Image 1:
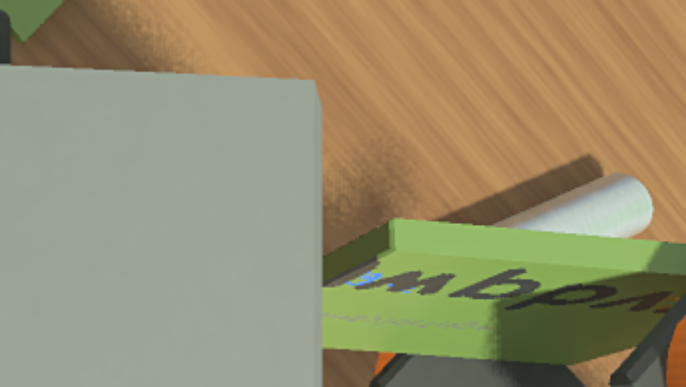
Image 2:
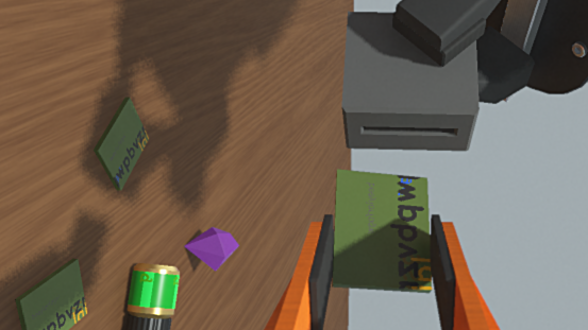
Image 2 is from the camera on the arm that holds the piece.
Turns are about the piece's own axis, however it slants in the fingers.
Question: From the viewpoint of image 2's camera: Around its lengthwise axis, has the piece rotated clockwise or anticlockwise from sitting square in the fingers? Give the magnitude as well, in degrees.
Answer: 10.1° clockwise
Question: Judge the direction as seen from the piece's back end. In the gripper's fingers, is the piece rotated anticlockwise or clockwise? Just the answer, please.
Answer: clockwise
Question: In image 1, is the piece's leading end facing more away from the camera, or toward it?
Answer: toward
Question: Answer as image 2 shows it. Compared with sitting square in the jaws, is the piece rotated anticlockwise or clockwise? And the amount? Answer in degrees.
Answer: 10.1° clockwise
